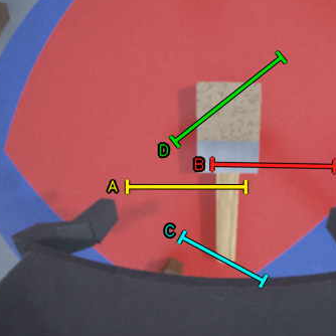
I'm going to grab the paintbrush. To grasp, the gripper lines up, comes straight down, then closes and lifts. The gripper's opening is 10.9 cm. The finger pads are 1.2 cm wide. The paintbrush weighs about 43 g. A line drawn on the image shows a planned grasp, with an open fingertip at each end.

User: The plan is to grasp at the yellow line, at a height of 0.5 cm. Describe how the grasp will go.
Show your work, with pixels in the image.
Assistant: Open fingertips: [127, 186] and [245, 186]
Way in: clear.
The fingers overlap it by 0.7 cm from their tips.
Width at the pads: 2.3 cm
Once gripped, the pads press on it head-on.
Weight: about 43 g
Center of mass: [227, 166], 1.9 cm horizontally from the middle of where it's gripped
The pads can hold that.
Answer: It's held firmly, and lifts cleanly.
